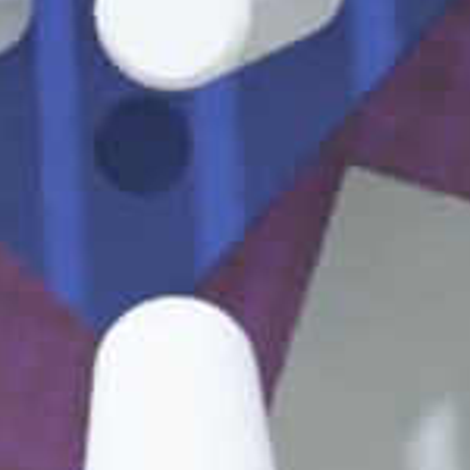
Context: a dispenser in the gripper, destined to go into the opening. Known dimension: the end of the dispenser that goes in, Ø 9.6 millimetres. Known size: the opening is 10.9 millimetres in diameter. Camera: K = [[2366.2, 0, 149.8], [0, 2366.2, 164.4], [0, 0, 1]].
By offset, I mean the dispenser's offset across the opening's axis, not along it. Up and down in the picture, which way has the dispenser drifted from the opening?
Down
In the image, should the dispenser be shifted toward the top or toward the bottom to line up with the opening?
Toward the top
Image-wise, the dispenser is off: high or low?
Low
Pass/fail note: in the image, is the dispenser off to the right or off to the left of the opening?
Off to the right
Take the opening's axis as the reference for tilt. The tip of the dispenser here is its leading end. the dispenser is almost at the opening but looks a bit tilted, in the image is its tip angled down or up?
its tip is angled up.
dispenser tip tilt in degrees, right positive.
-12
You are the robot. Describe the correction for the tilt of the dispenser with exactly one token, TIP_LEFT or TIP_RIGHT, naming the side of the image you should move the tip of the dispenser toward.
TIP_RIGHT
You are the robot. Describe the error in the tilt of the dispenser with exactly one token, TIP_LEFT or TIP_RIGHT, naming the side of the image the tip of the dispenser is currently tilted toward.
TIP_LEFT
